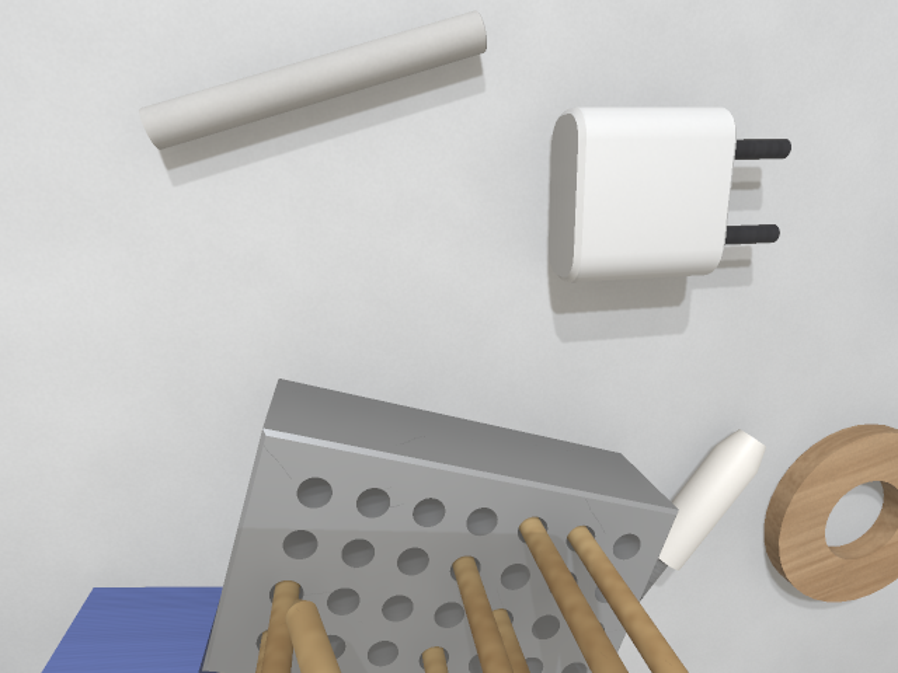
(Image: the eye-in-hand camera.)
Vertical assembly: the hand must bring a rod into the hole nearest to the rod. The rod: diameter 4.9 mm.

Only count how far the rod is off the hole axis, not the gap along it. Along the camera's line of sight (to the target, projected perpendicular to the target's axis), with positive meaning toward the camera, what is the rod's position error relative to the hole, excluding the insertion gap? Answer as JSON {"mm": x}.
{"mm": 4}

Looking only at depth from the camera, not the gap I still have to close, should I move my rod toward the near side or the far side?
Toward the far side.

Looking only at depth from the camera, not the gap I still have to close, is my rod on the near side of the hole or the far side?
It's on the near side.

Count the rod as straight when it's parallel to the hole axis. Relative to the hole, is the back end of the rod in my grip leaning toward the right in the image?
Yes
